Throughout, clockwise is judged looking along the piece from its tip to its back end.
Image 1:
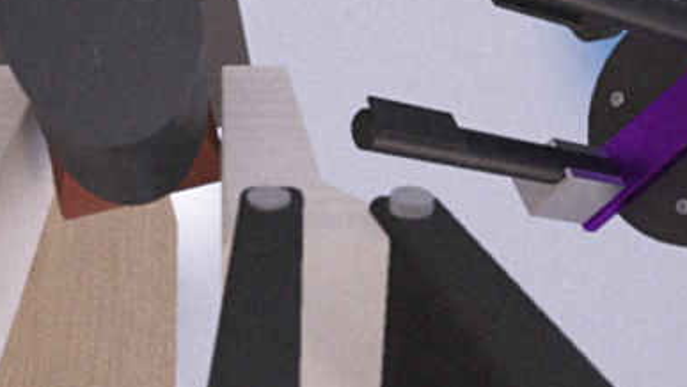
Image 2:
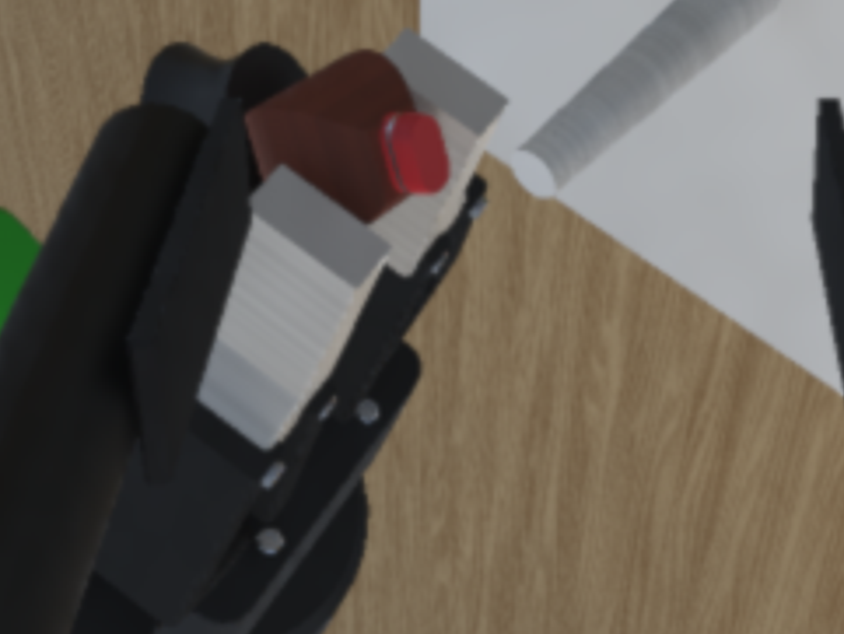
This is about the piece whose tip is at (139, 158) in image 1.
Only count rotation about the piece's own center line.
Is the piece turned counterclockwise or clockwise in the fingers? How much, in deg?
Clockwise, 14°
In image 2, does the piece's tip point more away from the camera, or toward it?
Toward
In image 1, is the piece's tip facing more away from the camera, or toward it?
Away
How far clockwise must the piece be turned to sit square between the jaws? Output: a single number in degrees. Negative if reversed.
-14
